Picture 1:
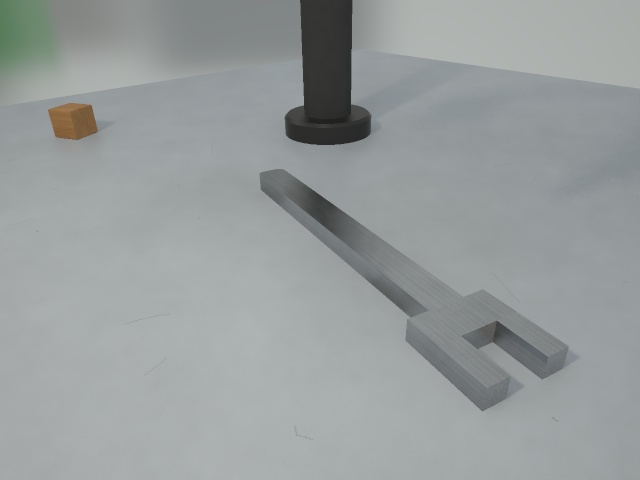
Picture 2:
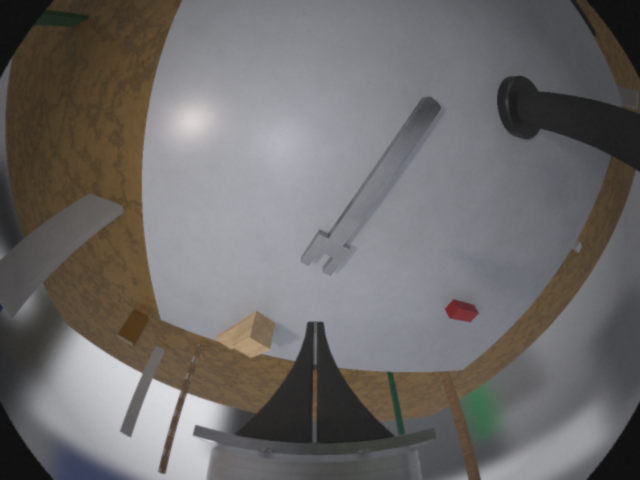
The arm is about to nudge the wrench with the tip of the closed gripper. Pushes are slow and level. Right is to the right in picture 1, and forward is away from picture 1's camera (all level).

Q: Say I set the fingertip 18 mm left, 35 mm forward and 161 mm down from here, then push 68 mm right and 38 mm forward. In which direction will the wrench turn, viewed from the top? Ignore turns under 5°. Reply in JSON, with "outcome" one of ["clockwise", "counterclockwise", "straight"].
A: {"outcome": "counterclockwise"}
